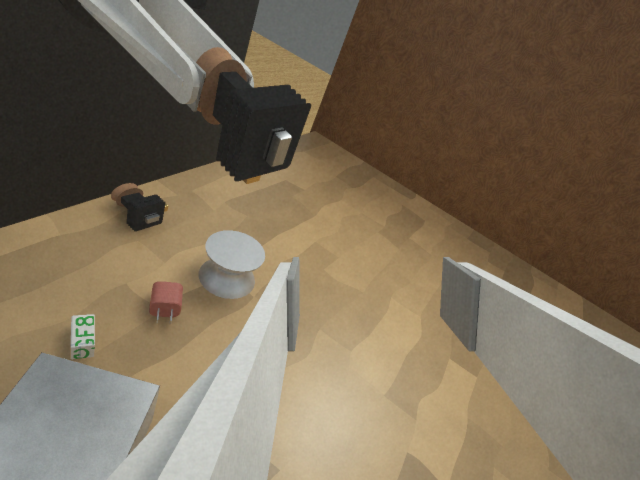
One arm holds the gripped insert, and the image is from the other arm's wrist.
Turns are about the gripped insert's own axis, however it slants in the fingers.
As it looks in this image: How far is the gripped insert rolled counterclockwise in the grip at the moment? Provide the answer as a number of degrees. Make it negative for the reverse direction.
6.6
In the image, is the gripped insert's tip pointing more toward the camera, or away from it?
toward
